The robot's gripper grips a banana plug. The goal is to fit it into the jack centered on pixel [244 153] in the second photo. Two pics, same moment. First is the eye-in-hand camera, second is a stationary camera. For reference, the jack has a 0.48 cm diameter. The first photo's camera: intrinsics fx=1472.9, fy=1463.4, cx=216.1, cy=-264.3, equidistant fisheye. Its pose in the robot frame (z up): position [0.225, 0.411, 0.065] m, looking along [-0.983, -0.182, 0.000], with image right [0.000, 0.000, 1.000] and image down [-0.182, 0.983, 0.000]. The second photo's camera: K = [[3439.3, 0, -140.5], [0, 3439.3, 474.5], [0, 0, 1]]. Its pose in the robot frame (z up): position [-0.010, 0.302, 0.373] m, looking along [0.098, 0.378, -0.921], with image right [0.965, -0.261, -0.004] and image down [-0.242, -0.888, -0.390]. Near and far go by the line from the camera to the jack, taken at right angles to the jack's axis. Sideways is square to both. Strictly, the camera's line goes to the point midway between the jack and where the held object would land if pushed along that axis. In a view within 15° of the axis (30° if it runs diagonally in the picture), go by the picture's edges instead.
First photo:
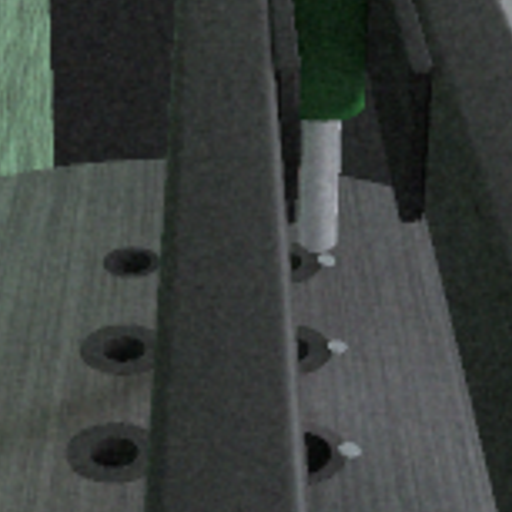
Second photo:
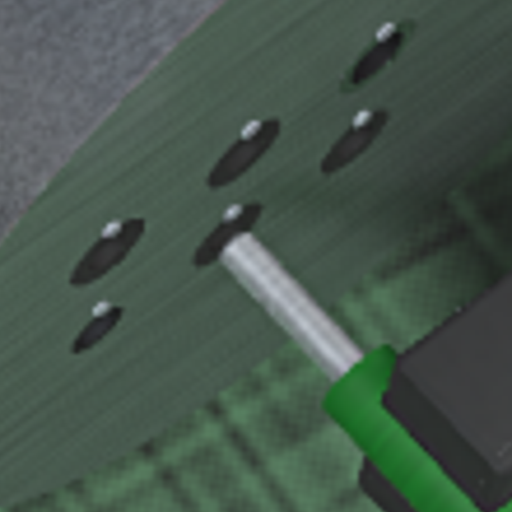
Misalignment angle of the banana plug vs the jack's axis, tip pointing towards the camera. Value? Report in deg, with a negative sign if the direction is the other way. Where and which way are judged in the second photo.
0
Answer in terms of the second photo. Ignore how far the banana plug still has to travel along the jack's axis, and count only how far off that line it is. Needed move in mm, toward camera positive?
-6.6 mm
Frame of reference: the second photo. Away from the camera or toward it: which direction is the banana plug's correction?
Away from the camera.
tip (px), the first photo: (317, 245)
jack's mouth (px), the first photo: (287, 349)
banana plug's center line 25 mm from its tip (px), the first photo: (324, 43)
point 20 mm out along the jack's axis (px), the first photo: (292, 193)
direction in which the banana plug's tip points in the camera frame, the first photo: [0.00, 0.98, 0.22]
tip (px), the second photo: (232, 243)
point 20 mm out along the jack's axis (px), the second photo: (379, 296)
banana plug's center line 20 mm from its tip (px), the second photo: (370, 391)
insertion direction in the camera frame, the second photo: [-0.62, -0.72, 0.31]
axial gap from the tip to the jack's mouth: 8.0 mm
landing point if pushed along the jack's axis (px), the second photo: (179, 186)
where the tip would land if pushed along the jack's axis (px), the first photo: (315, 303)
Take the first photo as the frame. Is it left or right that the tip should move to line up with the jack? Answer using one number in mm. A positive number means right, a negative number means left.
-2.8
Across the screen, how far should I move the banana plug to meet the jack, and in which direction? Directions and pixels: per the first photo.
2.8 mm to the left
